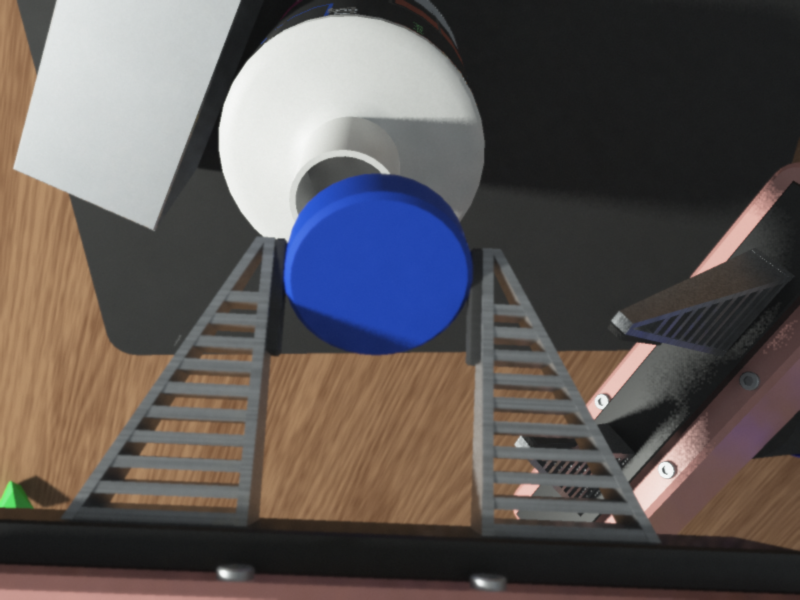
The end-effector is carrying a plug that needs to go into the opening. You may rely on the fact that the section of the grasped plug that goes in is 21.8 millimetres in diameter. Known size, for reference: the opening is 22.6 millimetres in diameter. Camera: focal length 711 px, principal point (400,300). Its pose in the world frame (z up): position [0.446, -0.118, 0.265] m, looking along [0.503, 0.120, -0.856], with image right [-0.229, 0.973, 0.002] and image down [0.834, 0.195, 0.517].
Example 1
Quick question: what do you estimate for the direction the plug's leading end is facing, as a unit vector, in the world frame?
[0.01, -0.07, -1.00]
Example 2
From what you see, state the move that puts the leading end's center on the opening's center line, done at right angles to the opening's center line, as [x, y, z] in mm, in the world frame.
[10.3, -5.3, 0.0]
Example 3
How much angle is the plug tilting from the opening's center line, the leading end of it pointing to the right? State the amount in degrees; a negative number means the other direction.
-4
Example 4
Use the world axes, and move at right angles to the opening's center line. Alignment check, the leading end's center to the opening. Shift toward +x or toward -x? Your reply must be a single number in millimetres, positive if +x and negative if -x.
+10.3
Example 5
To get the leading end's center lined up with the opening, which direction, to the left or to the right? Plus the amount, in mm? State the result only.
6.2 mm left
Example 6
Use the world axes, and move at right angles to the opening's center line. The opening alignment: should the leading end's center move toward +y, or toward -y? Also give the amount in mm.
5.3 mm -y
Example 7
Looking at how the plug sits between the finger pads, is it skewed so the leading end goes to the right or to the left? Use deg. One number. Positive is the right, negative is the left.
-4
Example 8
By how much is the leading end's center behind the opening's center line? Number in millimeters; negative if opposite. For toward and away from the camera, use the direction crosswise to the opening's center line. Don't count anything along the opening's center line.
-9.8
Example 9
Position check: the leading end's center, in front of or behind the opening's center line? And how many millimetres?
9.8 mm in front
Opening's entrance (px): (344,203)
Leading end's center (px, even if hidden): (373,216)
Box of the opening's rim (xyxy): [295, 156, 393, 247]
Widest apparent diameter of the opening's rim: 99 px
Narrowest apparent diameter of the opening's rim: 90 px
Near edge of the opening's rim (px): (349,156)
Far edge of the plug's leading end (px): (368,255)
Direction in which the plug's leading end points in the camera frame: [-0.07, -0.52, 0.85]
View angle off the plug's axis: 25 degrees
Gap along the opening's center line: 26.8 mm
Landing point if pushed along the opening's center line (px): (377,166)
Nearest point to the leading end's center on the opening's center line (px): (335,257)
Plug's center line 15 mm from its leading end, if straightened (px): (370,252)
